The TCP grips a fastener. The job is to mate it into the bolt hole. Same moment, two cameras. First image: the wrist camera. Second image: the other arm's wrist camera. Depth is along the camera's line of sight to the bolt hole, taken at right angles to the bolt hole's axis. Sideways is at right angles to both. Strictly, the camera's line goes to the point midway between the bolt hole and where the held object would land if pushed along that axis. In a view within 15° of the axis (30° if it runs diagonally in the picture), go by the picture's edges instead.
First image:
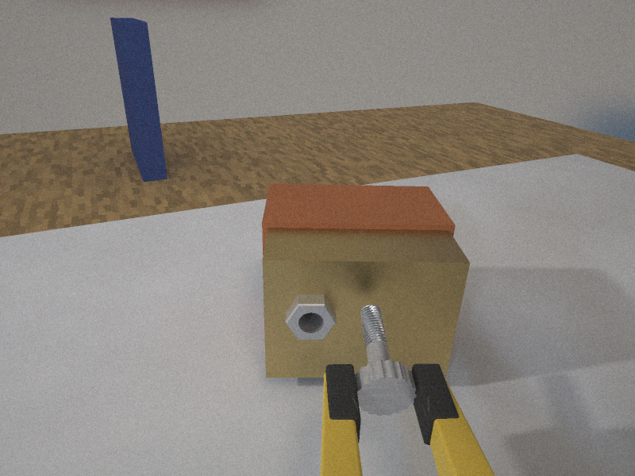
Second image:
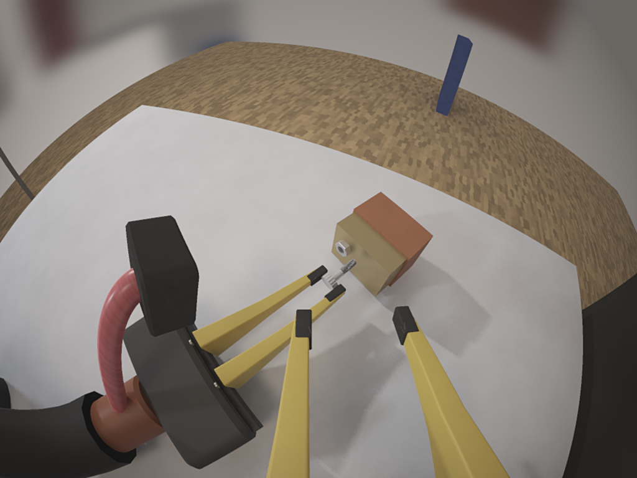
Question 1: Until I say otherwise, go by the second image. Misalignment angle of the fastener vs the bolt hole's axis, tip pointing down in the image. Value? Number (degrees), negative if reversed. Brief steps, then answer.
Tip at (354, 261)
20 mm back along its center line: (336, 276)
If it were straight, that would be at (336, 275)
The difference has a component of 1.1 px down in the image
At about 1.28 px/mm, that's 1.1 / 1.28 = 0.9 mm
Its tail end leans asin(0.9 / 20) = 3° that way, so its tip points up in the image
Answer: -3
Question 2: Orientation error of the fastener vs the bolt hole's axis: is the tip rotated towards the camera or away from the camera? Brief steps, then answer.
If it were straight, the fastener would be seen about 63° from end-on
It's seen about 69° from end-on
Its tail end leans 69 - 63 = 6° away from the camera, so its tip points towards the camera
Answer: Towards
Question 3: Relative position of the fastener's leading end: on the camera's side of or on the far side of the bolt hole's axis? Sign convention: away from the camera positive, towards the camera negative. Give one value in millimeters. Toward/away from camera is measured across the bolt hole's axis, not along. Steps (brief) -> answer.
The second image: tip at (354, 261), bolt hole at (340, 250)
The first image: tip at (370, 311), bolt hole at (311, 323)
Let g be the gap along the axis, d the offset away from the second image's camera, and s the offset downward in the second image
s ≈ 14.3 mm
In the second image it looks -3.6 mm out along the axis: 0.9 g + 0.44 d - 0.02 s = -3.6
In the first image it looks -2.8 mm out along the axis: 0.61 g + 0.74 d + 0.28 s = -2.8
Solving: g = 1.4 mm, d = -10.3 mm
Answer: -10.3
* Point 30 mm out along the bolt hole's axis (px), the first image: (312, 402)
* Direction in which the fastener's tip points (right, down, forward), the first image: [-0.03, -0.55, 0.83]
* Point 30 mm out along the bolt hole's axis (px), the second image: (313, 269)
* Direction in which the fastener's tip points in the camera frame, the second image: [0.76, -0.57, 0.30]
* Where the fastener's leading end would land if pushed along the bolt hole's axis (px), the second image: (355, 260)
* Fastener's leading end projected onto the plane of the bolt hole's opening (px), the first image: (369, 308)
